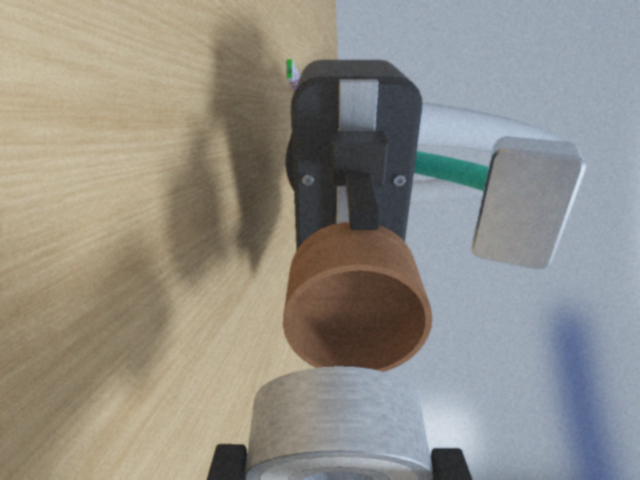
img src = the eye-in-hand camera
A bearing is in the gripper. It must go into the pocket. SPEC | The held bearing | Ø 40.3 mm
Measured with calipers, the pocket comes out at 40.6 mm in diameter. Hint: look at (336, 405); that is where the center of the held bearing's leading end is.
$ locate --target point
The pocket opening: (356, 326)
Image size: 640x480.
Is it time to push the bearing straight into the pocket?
No. Tilt the bearing's rear end 14.3° toward the viewer, pivoting on its leading end. Shift the bearing 7 mm to the right and 1 mm toward the viewer. Then guide it straight in.
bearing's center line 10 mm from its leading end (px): (337, 449)
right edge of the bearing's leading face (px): (419, 403)
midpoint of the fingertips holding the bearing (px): (338, 458)
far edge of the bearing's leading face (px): (339, 434)
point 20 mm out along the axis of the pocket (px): (362, 381)
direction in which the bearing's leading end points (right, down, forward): [0.01, -0.71, 0.70]
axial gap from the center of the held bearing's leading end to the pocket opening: 26 mm
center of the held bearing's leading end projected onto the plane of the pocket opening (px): (334, 330)
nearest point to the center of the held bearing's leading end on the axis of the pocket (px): (363, 400)
